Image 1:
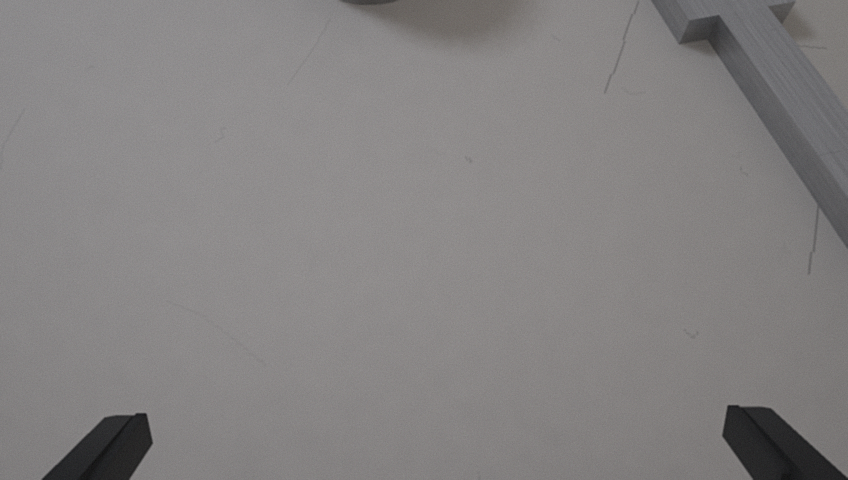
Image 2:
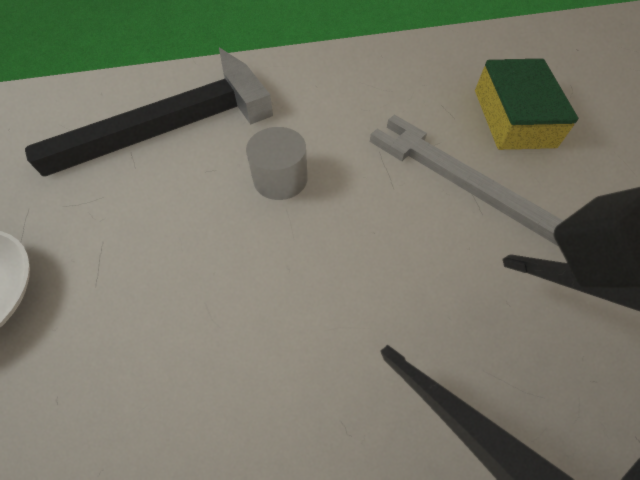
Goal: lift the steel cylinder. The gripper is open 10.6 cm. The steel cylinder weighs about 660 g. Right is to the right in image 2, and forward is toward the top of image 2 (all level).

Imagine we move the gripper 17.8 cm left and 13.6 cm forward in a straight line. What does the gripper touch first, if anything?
The steel cylinder
